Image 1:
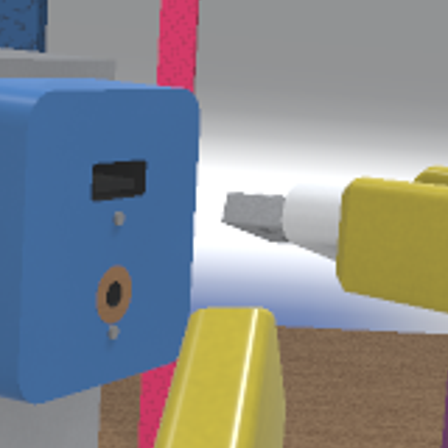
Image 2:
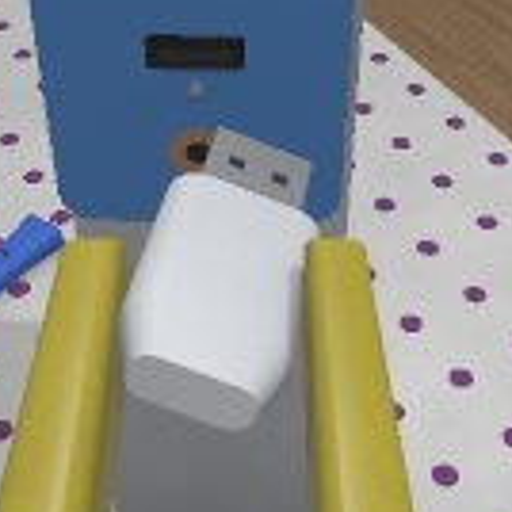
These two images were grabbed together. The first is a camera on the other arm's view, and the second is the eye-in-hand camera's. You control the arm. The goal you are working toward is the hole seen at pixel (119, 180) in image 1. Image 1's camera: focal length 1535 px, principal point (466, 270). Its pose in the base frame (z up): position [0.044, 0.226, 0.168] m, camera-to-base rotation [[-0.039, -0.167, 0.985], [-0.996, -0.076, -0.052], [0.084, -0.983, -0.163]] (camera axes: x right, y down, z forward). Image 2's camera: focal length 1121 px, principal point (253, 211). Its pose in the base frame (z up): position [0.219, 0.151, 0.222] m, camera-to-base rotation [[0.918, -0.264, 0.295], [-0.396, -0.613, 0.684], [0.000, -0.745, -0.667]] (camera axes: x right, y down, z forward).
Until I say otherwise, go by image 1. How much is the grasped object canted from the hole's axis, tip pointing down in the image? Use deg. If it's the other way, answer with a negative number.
+3
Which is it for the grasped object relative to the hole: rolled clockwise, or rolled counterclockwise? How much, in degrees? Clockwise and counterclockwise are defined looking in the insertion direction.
19° clockwise
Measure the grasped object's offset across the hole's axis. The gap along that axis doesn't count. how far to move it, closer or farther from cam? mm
closer, 9 mm
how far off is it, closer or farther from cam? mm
farther, 9 mm
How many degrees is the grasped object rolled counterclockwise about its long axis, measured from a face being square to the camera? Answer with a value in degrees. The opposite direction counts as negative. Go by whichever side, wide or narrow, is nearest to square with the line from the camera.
-12
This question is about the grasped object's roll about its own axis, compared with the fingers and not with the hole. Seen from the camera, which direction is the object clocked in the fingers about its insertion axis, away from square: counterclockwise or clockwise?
clockwise
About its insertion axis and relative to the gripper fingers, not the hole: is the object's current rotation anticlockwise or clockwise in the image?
clockwise
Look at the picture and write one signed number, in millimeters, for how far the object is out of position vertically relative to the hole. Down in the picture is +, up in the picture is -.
+3 mm
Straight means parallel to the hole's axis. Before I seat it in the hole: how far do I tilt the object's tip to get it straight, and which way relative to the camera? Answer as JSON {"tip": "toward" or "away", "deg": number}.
{"tip": "toward", "deg": 9}
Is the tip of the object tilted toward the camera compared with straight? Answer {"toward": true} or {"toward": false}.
{"toward": false}
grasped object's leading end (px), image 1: (249, 217)
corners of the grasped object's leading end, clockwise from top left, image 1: (226, 190), (277, 212), (270, 242), (219, 222)
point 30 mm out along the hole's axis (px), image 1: (308, 206)
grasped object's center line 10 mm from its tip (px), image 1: (306, 222)
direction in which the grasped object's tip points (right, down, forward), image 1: [-0.86, -0.08, 0.51]
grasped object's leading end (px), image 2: (260, 157)
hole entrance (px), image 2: (194, 53)
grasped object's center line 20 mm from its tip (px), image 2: (228, 264)
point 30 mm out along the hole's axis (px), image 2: (175, 209)
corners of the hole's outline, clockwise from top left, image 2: (143, 34), (244, 36), (244, 71), (146, 69)
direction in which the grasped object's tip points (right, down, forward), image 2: [0.17, -0.60, 0.78]
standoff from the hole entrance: 16 mm
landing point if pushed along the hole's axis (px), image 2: (263, 80)
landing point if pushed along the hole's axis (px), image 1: (154, 203)
